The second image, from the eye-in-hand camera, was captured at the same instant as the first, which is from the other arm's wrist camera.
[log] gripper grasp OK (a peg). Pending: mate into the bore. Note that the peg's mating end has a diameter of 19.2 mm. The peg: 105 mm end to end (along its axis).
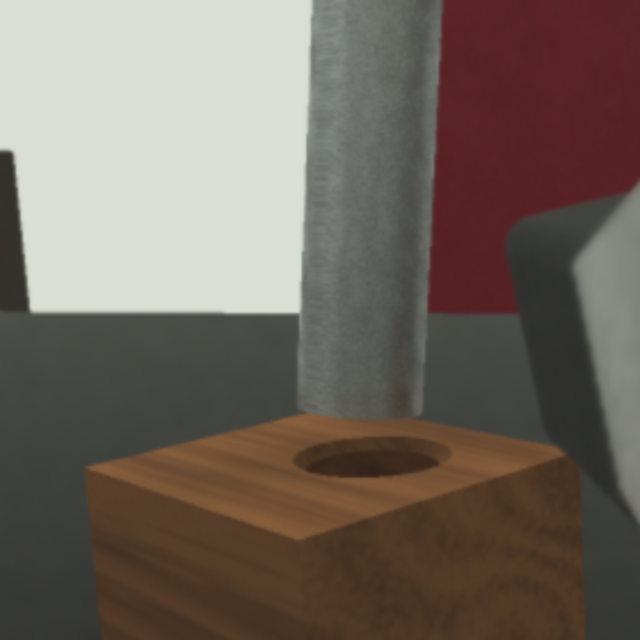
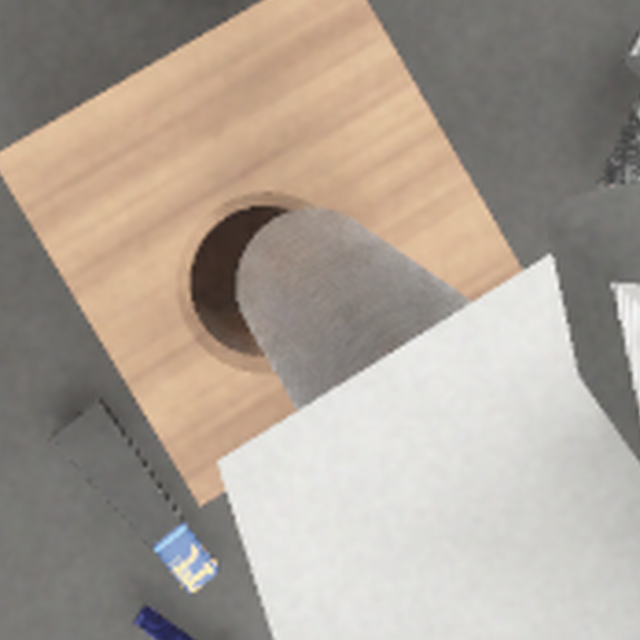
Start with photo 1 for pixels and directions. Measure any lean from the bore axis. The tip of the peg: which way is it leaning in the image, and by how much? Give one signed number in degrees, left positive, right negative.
6.0°
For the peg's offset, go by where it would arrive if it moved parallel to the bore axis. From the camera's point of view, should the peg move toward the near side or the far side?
Toward the near side.
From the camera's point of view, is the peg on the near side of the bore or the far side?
The far side.
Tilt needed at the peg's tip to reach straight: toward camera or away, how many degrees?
Away, 3.9°
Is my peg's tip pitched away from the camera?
No.
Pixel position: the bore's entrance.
(371, 455)
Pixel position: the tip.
(358, 409)
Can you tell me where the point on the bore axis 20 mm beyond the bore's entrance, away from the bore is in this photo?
(363, 324)
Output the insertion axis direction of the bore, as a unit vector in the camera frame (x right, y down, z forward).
[0.08, 0.98, 0.16]
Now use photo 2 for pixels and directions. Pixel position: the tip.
(311, 282)
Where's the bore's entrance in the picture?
(267, 282)
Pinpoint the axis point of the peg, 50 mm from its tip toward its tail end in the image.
(441, 422)
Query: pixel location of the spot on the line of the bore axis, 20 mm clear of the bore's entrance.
(288, 302)
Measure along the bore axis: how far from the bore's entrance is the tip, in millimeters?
6.2 mm
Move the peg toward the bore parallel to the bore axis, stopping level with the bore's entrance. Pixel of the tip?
(304, 277)
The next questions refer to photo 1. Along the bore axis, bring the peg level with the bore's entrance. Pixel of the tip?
(361, 448)
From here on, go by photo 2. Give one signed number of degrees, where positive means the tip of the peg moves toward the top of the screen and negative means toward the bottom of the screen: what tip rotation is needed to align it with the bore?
-6.6
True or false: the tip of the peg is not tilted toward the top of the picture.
False
